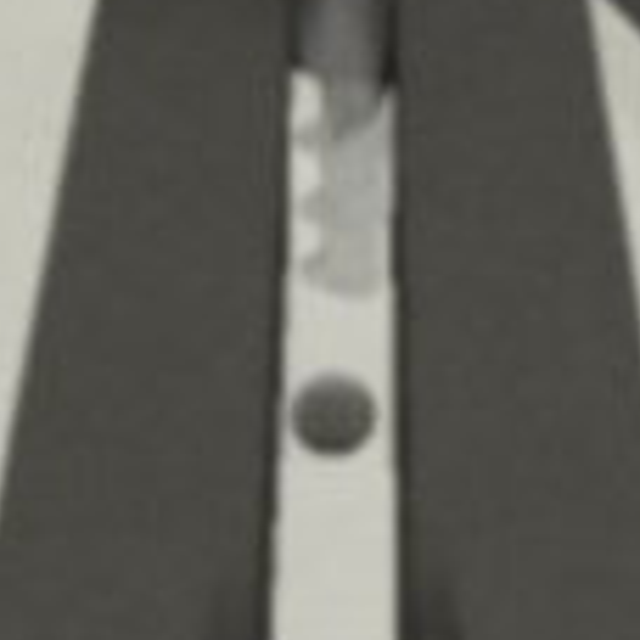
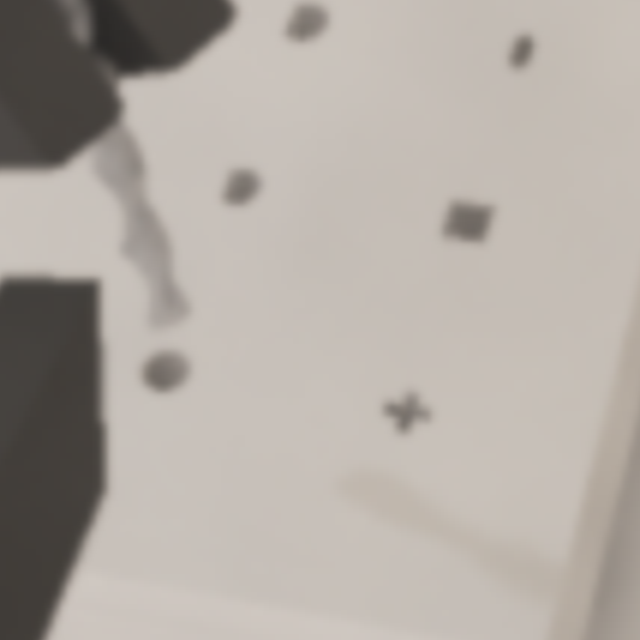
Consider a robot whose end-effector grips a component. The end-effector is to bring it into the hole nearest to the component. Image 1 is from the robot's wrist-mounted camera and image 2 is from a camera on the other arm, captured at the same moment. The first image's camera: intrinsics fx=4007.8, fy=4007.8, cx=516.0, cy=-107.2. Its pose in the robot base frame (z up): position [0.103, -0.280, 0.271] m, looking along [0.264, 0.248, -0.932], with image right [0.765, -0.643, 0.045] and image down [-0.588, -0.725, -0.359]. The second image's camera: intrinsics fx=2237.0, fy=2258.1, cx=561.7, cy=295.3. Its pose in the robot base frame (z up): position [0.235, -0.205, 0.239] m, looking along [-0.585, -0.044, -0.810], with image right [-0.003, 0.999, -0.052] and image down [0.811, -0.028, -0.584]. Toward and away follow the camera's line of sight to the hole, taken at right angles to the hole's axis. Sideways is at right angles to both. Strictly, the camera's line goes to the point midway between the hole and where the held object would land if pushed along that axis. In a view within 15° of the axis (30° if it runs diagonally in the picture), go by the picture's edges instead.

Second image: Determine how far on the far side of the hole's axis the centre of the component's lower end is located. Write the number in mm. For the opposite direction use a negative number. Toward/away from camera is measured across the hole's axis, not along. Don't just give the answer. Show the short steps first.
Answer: The second image: leading end at x=169, y=318, hole at x=165, y=370
The first image: leading end at x=339, y=277, hole at x=333, y=414
Let g be the gap along the axis, d the offset away from the second image's camera, and s the offset to the right in the second image
s ≈ 1.6 mm
In the second image it looks 3.8 mm out along the axis: 0.59 g + 0.81 d - 0.01 s = 3.8
In the first image it looks 6.1 mm out along the axis: 0.24 g - 0.85 d + 0.47 s = 6.1
Solving: g = 10.9 mm, d = -3.2 mm
Answer: -3.2
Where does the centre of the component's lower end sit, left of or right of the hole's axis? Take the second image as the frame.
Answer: right
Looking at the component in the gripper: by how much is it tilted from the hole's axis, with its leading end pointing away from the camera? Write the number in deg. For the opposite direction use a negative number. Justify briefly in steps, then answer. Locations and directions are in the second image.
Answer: If it were straight, the component would be seen about 37° from end-on
It's seen about 37° from end-on
Its rear end leans 37 - 37 = 0°
Answer: 0
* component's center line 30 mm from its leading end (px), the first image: x=342, y=61
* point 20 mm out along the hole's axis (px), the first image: x=334, y=301
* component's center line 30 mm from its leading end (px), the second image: x=82, y=57
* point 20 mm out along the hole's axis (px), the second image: x=113, y=221
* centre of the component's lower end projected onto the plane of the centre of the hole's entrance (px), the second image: x=194, y=395
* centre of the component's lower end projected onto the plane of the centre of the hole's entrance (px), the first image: x=338, y=339
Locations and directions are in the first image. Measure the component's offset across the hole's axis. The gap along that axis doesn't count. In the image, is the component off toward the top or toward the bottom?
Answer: Top
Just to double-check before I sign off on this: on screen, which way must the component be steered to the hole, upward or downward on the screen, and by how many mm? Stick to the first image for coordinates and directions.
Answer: Downward, 3.6 mm
